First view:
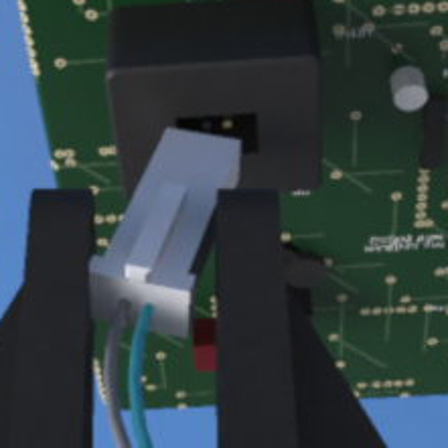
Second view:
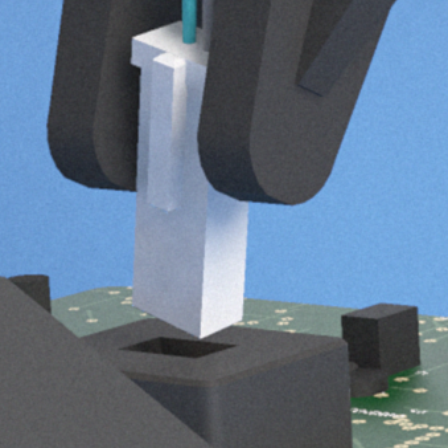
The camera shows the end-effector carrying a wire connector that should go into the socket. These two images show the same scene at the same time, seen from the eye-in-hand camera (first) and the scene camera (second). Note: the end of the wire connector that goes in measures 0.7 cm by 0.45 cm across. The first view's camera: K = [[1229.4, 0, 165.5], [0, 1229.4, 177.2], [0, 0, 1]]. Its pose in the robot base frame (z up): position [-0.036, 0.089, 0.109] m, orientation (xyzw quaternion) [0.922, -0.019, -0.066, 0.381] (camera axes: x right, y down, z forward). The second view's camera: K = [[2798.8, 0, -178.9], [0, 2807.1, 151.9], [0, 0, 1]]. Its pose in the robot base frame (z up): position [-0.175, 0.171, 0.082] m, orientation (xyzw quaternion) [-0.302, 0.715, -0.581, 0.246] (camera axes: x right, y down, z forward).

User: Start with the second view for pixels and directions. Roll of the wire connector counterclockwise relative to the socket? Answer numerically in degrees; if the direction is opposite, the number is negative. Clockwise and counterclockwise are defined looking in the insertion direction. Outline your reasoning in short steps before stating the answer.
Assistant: Across its leading end, its midline runs from x=152, y=299 to x=221, y=332
Matched to the socket, that would run from x=150, y=300 to x=223, y=331
So it's rolled about 5° clockwise
Answer: -5

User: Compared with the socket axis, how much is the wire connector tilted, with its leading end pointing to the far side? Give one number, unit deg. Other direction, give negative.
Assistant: +17

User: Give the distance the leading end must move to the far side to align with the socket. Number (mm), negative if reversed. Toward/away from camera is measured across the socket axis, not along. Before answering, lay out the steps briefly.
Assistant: The second view: leading end at x=186, y=315, socket at x=177, y=347
The first view: leading end at x=203, y=152, socket at x=217, y=135
Let g be the gap along the axis, d the offset away from the second view's camera, and s the offset to the right in the second view
s ≈ 0.8 mm
In the second view it looks 2.3 mm out along the axis: 0.98 g + 0.2 d = 2.3
In the first view it looks -1.4 mm across the axis (right is positive): 0.65 d - 0.76 s = -1.4
Solving: g = 2.6 mm, d = -1.2 mm
Answer: +1.2

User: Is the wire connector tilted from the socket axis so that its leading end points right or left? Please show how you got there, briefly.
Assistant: Leading end at x=186, y=315
20 mm back along its center line: x=198, y=69
If it were straight, that would be at x=170, y=50
The difference has a component of 26.4 px right
At about 13.79 px/mm, that's 26.4 / 13.79 = 1.9 mm
Its tail end leans asin(1.9 / 20) = 5° that way, so its leading end points left
Answer: Left
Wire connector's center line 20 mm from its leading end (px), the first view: x=143, y=290
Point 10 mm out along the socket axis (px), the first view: x=221, y=211
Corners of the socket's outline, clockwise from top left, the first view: x=175, y=117, x=257, y=112, x=259, y=152, x=179, y=157
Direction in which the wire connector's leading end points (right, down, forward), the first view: [0.27, -0.57, 0.77]
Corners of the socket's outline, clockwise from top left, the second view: x=116, y=349, x=160, y=336, x=239, y=345, x=196, y=358
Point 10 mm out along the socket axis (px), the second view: x=169, y=216
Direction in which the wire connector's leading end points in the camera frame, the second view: [0.01, 0.91, 0.41]
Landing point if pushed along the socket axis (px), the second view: x=188, y=350
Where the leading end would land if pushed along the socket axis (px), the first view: x=202, y=133

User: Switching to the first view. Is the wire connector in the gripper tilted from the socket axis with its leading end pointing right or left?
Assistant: Right
